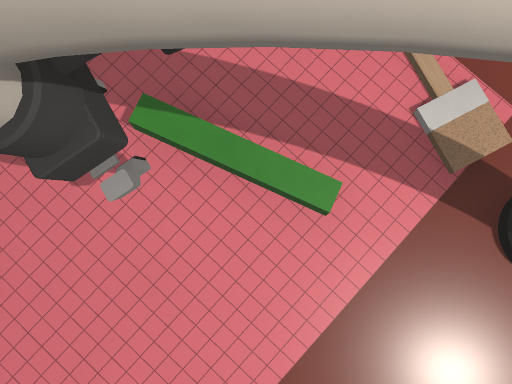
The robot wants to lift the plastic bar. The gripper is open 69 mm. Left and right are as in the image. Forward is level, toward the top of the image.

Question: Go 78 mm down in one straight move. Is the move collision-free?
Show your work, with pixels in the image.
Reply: Path of the gripper's tip: (118, 129) to (137, 150)
Height above the table: 58 mm to -20 mm
After 56 mm, a finger hits the table at (146, 188).
Answer: No.
